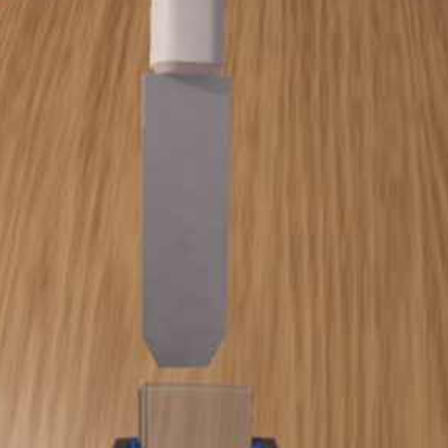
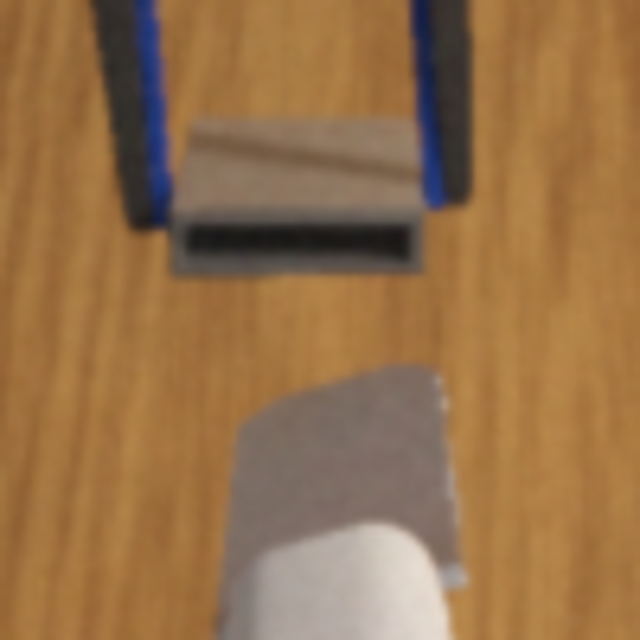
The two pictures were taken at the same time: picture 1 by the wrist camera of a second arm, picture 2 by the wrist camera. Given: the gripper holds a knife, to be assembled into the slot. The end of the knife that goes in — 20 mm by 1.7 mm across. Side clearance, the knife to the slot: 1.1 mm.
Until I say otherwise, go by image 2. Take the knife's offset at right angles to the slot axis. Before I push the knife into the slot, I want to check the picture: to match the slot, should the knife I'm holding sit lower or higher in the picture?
higher

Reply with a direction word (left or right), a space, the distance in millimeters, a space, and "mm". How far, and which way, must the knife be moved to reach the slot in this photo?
left 4 mm

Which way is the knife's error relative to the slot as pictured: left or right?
Right

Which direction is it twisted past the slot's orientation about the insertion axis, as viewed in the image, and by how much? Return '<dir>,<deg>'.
counterclockwise,17
